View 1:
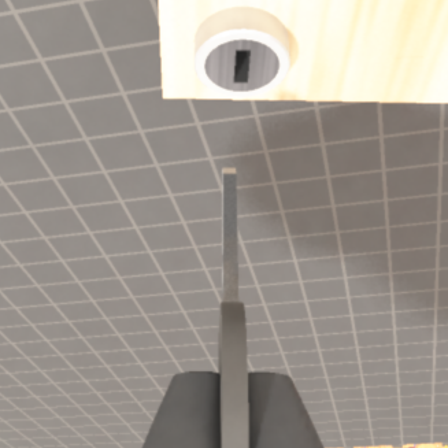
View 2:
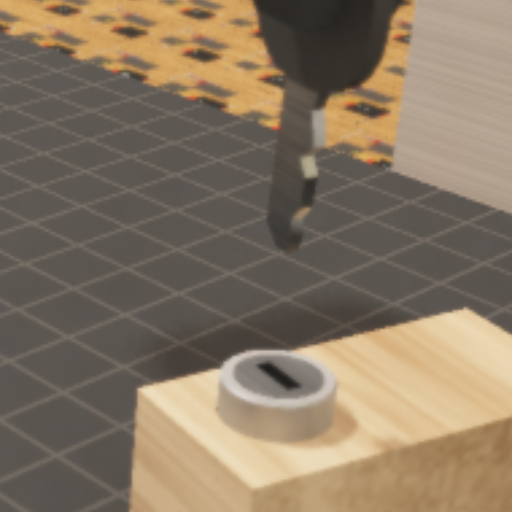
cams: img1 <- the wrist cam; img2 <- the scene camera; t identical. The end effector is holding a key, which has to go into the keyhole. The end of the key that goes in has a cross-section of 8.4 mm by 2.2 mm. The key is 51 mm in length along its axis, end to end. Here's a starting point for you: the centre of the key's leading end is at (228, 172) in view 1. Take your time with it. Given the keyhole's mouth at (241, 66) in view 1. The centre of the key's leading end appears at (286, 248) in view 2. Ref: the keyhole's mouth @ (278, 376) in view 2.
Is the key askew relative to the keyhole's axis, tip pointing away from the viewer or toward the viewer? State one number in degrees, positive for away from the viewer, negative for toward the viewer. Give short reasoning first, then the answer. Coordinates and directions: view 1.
If it were straight, the key would be seen about 54° from end-on
It's seen about 56° from end-on
Its back end leans 56 - 54 = 2° away from the viewer, so its tip points toward the viewer
Answer: -2
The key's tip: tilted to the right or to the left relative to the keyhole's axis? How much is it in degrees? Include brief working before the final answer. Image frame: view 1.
Tip at (228, 172)
30 mm back along its center line: (230, 342)
If it were straight, that would be at (230, 339)
The difference has a component of 0.2 px to the right
At about 6.85 px/mm, that's 0.2 / 6.85 = 0.0 mm
Its back end leans asin(0.0 / 30) = 0° that way
Answer: 0 degrees
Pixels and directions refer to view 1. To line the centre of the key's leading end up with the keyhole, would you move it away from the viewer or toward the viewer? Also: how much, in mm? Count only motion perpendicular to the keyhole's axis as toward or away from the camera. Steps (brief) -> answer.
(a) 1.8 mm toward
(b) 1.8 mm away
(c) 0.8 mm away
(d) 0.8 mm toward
View 1: tip at (228, 172), keyhole at (241, 66)
View 2: tip at (286, 248), keyhole at (278, 376)
Let g be the gap along the axis, d the offset away from view 1's camera, and s the offset to the right in view 1
s ≈ -2.8 mm
In view 1 it looks 18.0 mm out along the axis: 0.72 g + 0.69 d + 0.01 s = 18.0
In view 2 it looks 19.0 mm out along the axis: 0.88 g - 0.36 d + 0.32 s = 19.0
Solving: g = 23.3 mm, d = 1.8 mm
Answer: a
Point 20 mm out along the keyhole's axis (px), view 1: (244, 150)
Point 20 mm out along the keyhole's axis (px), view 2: (292, 260)
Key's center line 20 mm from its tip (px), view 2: (304, 121)
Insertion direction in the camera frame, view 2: [0.00, 0.87, 0.49]
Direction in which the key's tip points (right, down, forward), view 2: [-0.01, 0.86, 0.52]
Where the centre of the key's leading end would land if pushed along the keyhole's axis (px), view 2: (271, 384)
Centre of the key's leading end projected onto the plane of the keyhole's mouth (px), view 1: (227, 72)
